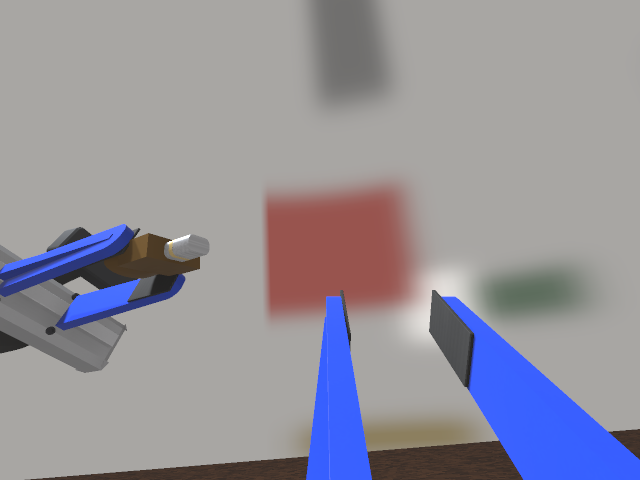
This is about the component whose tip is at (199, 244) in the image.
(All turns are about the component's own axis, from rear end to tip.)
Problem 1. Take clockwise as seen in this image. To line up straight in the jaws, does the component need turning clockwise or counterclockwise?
Clockwise
